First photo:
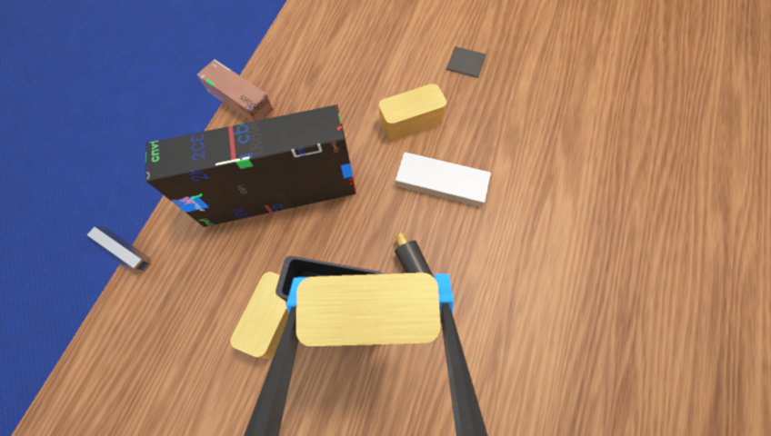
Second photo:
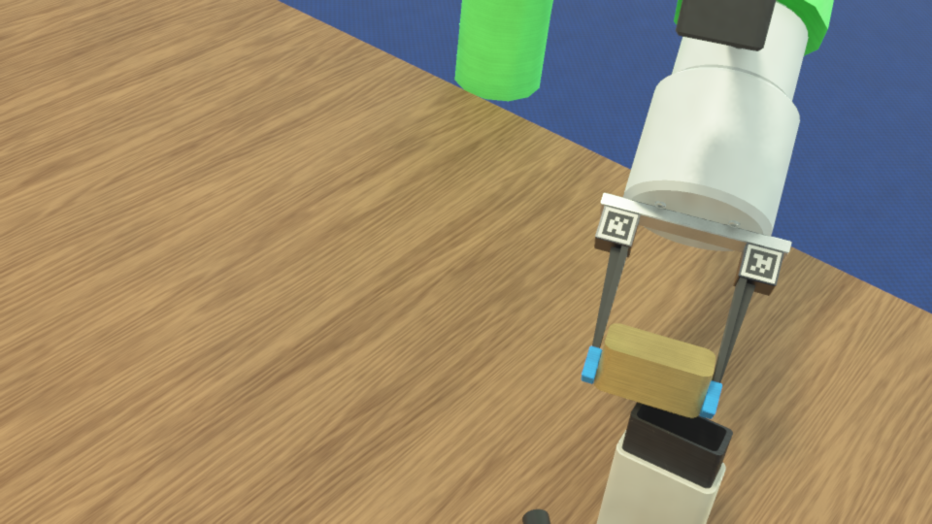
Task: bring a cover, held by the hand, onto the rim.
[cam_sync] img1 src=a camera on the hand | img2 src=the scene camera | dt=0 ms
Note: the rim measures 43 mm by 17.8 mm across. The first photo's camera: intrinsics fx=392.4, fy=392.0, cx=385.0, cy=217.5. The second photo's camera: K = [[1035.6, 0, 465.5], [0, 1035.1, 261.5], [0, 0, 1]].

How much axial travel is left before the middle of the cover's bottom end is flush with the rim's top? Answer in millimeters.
3.3 mm
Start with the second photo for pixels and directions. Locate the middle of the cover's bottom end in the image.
(647, 390)
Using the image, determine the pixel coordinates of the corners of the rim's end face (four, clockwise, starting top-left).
(643, 390), (734, 430), (721, 457), (628, 415)
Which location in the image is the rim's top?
(681, 423)
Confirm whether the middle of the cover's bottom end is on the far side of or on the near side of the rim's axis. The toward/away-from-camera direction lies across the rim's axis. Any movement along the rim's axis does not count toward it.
far side
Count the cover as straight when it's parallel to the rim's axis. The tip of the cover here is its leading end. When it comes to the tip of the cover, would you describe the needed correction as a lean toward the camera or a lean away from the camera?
Away
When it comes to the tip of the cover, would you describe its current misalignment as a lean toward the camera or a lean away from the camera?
Toward
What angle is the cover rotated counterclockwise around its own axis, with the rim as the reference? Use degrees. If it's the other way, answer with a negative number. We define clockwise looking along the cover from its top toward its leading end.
12
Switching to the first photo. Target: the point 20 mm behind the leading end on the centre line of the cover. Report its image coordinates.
(368, 309)
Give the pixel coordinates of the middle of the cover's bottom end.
(372, 308)
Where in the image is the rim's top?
(330, 283)
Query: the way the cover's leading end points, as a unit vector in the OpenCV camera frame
[0.05, 0.21, 0.98]
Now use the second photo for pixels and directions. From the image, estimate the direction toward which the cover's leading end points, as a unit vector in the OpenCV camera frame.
[-0.16, 0.85, 0.50]
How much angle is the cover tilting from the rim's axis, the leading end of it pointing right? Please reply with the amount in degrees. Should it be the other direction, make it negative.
-1
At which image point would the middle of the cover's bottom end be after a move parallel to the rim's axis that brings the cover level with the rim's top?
(646, 395)
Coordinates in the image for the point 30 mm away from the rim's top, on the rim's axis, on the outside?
(696, 375)
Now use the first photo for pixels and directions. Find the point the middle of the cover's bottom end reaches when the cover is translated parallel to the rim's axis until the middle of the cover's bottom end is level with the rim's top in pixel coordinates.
(373, 309)
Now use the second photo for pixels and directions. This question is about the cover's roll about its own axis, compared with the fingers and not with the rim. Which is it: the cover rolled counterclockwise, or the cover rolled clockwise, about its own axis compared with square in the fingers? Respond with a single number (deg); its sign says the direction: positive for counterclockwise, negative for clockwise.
0
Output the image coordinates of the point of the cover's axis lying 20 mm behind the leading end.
(658, 354)
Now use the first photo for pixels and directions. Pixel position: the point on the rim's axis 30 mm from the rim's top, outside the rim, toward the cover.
(316, 264)
